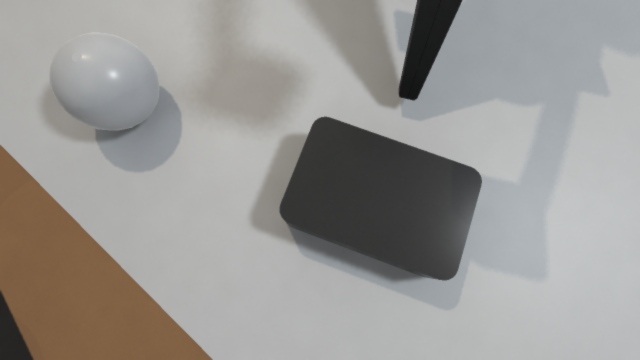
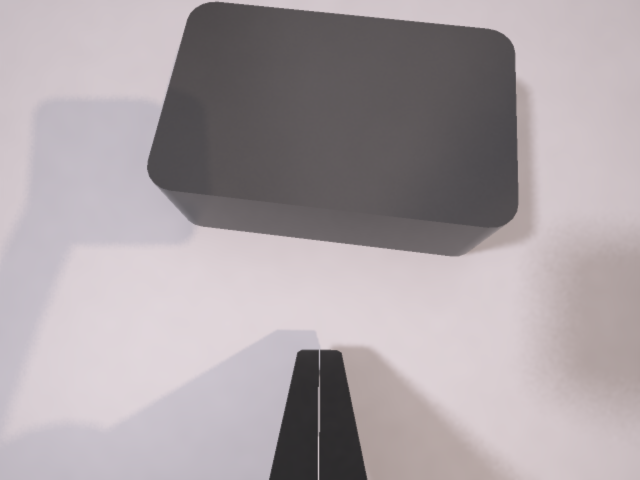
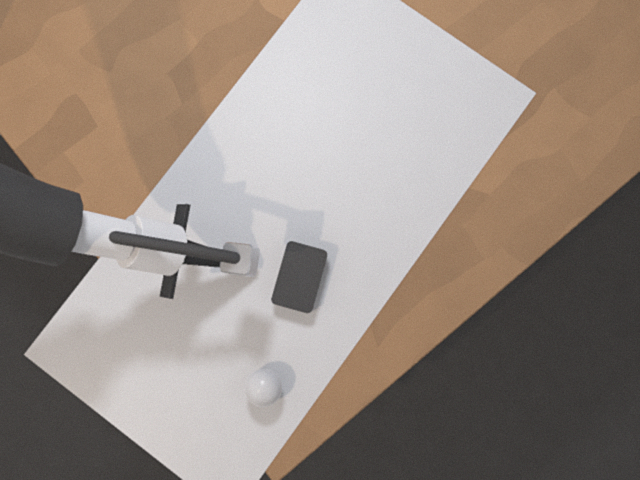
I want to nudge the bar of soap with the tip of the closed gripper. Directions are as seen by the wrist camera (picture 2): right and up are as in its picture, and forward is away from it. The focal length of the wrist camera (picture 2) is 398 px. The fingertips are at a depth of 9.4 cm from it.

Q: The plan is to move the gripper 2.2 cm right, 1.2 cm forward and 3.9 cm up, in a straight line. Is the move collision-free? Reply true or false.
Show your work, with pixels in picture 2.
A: Path of the gripper's tip: (319, 359) to (403, 201)
Height above the table: 0.9 cm to 0.9 cm
After 3.3 cm, a finger hits the bar of soap at (397, 234).
Answer: false
